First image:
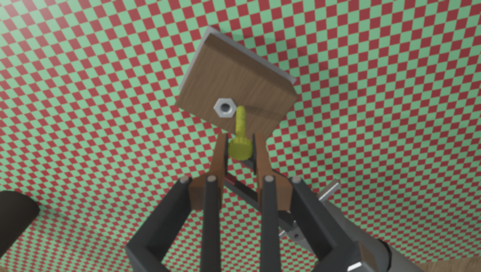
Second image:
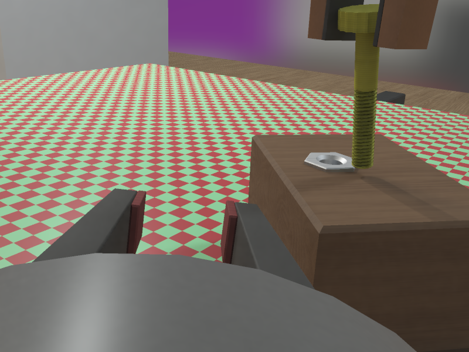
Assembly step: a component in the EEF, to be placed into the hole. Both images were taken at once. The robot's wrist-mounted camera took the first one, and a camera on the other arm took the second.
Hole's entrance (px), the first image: (225, 108)
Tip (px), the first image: (240, 109)
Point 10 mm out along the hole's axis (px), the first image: (224, 113)
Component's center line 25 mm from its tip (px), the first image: (240, 126)
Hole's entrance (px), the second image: (331, 159)
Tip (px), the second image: (362, 164)
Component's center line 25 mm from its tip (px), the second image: (365, 98)
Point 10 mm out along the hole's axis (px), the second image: (334, 135)
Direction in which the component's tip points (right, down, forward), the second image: [0.08, 0.90, 0.44]
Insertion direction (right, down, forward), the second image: [-0.04, 0.93, 0.35]
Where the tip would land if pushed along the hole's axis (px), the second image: (361, 170)
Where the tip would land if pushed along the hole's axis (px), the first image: (240, 108)

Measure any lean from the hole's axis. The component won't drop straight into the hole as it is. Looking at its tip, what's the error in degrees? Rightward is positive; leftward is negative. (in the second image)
+5°

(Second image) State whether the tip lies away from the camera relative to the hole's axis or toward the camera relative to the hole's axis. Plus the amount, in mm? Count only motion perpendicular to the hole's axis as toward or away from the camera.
8.2 mm toward

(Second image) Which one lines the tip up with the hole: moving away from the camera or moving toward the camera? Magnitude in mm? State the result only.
8.2 mm away

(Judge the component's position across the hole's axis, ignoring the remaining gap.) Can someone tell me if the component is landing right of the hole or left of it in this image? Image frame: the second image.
It's landing right of it.

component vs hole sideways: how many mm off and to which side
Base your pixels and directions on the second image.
11.6 mm, right

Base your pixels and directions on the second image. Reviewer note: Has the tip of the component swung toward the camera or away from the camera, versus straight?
The tip has swung 7° away from the camera.

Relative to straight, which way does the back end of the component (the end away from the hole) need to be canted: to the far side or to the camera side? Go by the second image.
Far side

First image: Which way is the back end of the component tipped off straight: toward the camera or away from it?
The back end is tipped away from the camera.
